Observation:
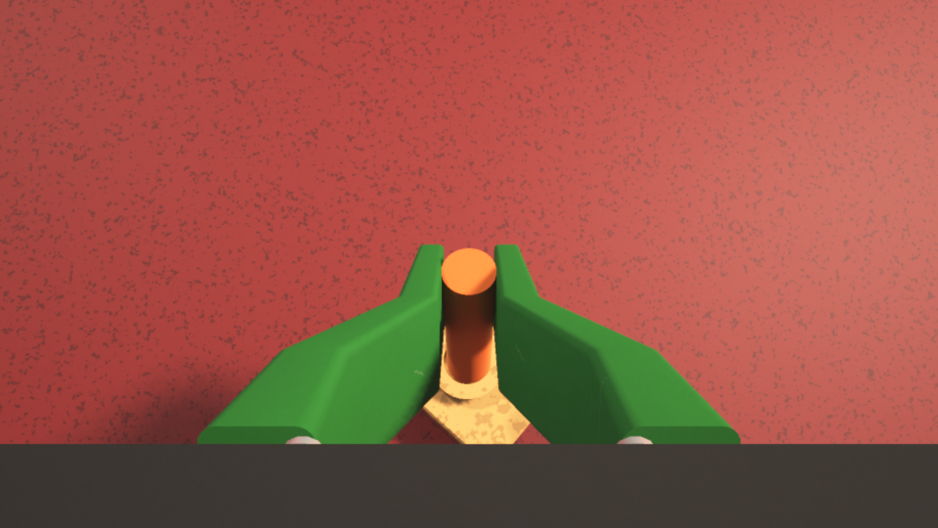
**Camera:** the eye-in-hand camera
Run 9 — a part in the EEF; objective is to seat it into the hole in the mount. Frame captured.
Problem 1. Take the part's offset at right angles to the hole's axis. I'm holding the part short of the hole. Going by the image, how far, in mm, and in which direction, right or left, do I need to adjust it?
1.9 mm, right
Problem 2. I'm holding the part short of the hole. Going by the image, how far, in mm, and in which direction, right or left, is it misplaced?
1.9 mm, left
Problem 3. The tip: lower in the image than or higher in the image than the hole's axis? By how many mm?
2.2 mm lower
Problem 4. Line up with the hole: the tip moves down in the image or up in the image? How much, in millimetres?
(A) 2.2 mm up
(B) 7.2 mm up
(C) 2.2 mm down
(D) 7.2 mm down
A
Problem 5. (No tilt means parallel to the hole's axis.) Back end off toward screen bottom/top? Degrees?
Toward screen top, 21°
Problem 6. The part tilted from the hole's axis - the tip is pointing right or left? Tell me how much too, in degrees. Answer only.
6° right
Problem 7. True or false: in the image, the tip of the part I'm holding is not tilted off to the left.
True
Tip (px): (469, 362)
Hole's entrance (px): (467, 360)
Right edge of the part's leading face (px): (490, 361)
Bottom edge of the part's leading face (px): (469, 382)
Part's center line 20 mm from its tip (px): (469, 322)
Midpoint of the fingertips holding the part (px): (469, 287)
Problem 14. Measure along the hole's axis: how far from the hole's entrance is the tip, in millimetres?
Unclear from nearly end-on: roughly 12 to 32 mm. A look from the side would settle it.
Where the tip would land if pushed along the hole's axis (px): (460, 368)
